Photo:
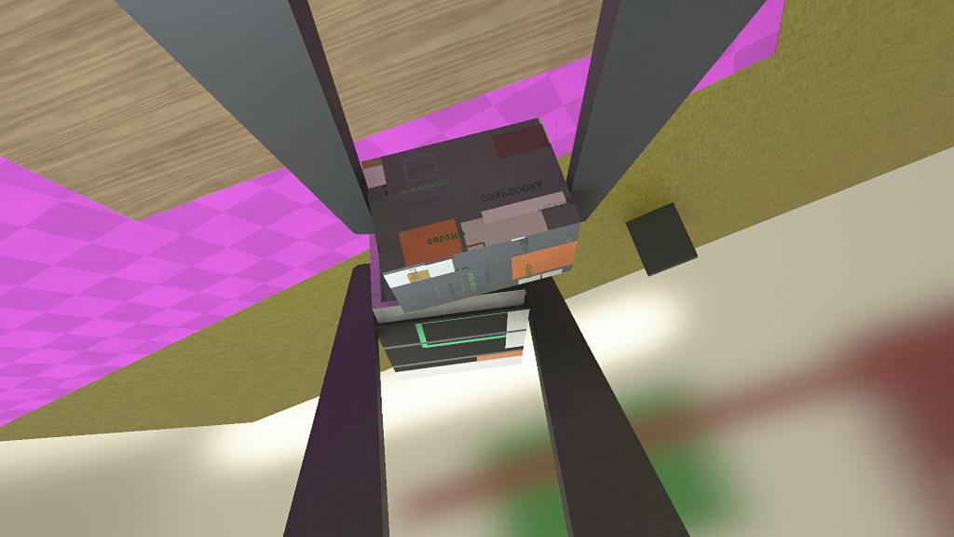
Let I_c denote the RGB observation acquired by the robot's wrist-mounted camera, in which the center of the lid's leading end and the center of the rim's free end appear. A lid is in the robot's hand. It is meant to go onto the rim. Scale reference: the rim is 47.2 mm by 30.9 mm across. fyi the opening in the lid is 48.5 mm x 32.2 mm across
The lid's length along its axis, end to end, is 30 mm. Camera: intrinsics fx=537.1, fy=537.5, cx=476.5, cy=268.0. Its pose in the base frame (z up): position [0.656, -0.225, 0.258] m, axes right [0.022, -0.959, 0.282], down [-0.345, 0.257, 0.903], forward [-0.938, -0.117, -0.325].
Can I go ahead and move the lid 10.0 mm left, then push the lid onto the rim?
Not yet. Tilt the lid's back end 3° right and 3° away from the camera, pivoting on its leading end. Twist it 6° clockwise, as seen from its back end. Then make that move, and guide it straight on.
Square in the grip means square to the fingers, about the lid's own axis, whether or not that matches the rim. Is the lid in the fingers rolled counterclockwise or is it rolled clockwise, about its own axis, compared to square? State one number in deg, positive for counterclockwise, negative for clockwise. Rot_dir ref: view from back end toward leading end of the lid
+11
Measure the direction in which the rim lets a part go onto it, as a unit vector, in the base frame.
[-0.99, 0.00, 0.16]
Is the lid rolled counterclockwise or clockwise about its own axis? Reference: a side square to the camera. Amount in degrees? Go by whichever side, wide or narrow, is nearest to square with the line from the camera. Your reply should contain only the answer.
Counterclockwise, 6°
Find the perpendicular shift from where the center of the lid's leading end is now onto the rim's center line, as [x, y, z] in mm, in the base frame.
[-0.2, 9.9, -1.4]
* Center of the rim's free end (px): (444, 255)
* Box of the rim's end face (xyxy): [368, 207, 525, 308]
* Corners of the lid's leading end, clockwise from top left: (385, 216), (537, 178), (571, 271), (405, 314)
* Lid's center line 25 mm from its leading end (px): (467, 199)
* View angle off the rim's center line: 30°
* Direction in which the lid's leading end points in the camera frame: [0.07, 0.42, 0.90]
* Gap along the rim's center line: 5.4 mm
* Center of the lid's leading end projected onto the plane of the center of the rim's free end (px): (475, 251)
